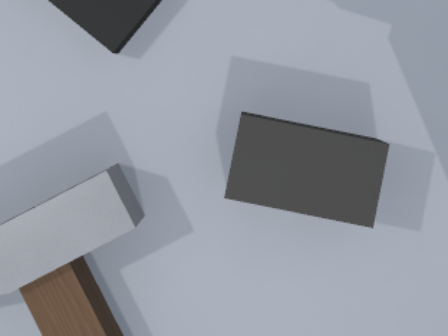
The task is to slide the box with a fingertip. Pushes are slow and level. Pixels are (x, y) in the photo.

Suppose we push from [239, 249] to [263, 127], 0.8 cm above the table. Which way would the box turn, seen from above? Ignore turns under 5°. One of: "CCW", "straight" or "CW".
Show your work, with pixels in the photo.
In the photo, it goes mostly up.
The center of mass is at [304, 166].
The push's line passes left of the center of mass.
Pushing up, left of the center of mass, turns it clockwise.
Answer: CW
